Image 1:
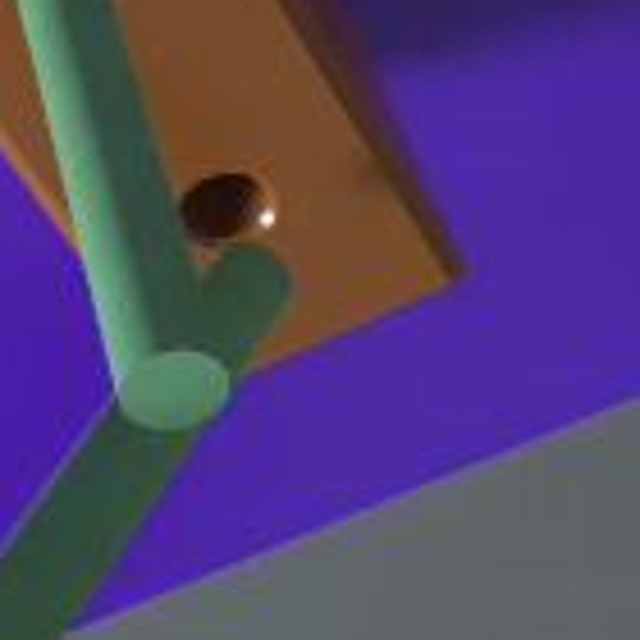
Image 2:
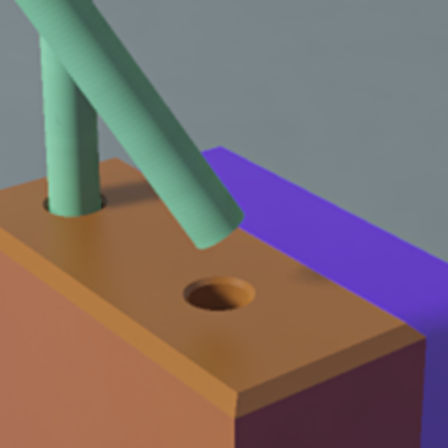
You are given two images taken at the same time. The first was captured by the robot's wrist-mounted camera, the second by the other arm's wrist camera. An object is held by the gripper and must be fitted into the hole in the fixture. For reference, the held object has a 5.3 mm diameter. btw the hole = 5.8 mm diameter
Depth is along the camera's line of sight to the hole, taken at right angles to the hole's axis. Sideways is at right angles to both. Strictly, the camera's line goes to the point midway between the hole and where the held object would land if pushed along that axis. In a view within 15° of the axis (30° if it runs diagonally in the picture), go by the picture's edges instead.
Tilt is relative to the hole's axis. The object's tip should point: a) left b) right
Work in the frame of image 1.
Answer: a
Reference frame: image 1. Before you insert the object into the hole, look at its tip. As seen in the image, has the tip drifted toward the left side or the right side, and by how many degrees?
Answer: The right side, 28 degrees
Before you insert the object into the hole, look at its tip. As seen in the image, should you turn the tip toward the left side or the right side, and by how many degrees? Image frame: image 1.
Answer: The left side, 28 degrees
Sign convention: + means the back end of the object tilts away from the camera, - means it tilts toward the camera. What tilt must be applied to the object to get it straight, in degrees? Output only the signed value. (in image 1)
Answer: +20
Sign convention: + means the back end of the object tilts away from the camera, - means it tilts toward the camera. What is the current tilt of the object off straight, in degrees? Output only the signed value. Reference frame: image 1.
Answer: -20
